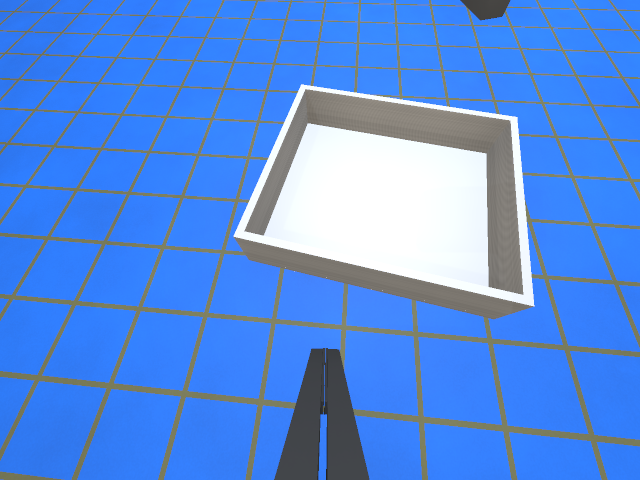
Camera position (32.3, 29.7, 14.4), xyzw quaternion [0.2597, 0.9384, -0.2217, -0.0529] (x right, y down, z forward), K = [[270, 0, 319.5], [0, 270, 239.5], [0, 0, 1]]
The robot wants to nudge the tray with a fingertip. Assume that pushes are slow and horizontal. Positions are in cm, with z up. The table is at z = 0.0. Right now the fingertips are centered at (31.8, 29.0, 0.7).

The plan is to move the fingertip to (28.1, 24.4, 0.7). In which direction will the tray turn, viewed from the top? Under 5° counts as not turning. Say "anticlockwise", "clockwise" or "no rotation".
clockwise

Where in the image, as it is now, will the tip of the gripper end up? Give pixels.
(339, 241)
